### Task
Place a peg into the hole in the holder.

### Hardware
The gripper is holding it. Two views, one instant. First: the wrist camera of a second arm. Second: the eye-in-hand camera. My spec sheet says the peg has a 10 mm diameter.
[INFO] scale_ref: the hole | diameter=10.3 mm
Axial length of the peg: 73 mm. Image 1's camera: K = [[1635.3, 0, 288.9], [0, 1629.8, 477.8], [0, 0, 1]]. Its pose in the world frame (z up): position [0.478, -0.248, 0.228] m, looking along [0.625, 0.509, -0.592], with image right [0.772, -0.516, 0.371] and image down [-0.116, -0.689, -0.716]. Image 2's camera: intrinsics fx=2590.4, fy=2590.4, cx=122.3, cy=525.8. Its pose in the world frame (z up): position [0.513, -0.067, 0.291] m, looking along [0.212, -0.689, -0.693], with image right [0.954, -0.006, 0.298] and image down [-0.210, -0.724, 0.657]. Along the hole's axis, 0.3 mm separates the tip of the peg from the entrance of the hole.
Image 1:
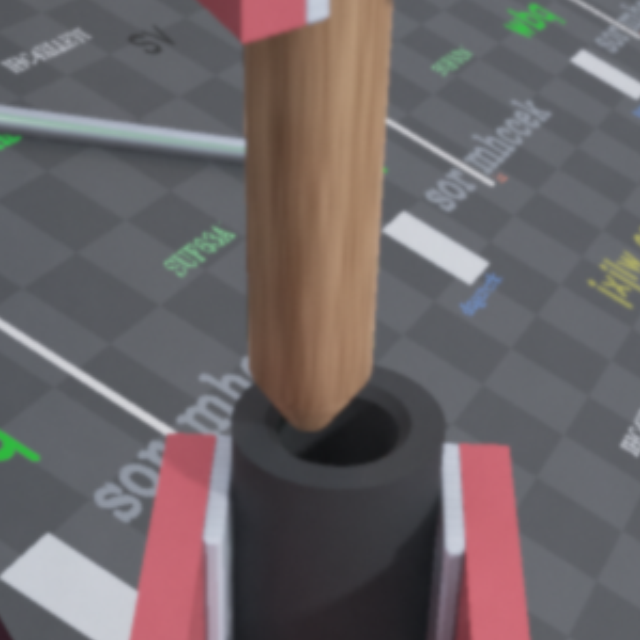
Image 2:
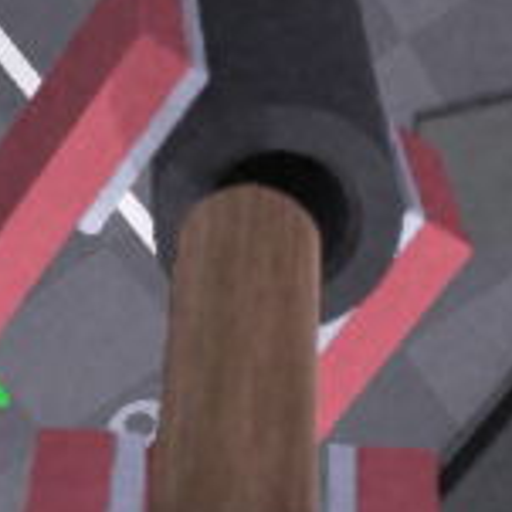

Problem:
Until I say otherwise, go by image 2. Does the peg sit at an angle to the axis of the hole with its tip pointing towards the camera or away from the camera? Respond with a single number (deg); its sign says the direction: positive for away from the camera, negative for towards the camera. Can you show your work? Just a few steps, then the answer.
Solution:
If it were straight, the peg would be seen about 24° from end-on
It's seen about 30° from end-on
Its rear end leans 30 - 24 = 6° away from the camera, so its tip points towards the camera
Final answer: -6
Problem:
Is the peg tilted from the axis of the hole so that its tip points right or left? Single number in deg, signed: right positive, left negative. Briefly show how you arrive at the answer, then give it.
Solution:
Tip at (250, 205)
30 mm back along its center line: (235, 451)
If it were straight, that would be at (270, 410)
The difference has a component of 39.2 px left
At about 16.4 px/mm, that's 39.2 / 16.4 = 2.4 mm
Its rear end leans asin(2.4 / 30) = 5° that way, so its tip points right
Final answer: 5
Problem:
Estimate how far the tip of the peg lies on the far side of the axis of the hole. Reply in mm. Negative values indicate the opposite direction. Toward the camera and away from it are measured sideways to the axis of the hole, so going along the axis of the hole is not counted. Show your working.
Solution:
Image 2: tip at (250, 205), hole at (277, 222)
Image 1: tip at (309, 416), hole at (338, 421)
Let g be the gap along the axis, d the offset away from image 2's camera, and s the offset to the right in image 2
s ≈ -1.8 mm
In image 2 it looks -1.4 mm out along the axis: 0.42 g + 0.91 d + 0.01 s = -1.4
In image 1 it looks 0.3 mm out along the axis: 0.8 g - 0.45 d + 0.4 s = 0.3
Solving: g = 0.3 mm, d = -1.7 mm
Final answer: -1.7
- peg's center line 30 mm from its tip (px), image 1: (315, 106)
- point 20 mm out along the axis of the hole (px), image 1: (346, 209)
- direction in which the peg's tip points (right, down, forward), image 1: [-0.01, 0.70, 0.72]
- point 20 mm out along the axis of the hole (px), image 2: (292, 353)
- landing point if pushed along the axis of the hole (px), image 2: (250, 203)
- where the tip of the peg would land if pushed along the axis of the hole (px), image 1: (308, 419)
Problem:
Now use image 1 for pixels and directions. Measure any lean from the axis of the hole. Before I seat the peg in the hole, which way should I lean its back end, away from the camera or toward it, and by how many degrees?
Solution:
Away from the camera, by 7 degrees.
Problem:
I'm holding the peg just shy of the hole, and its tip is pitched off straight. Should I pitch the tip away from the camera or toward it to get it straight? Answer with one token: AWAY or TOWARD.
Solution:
TOWARD
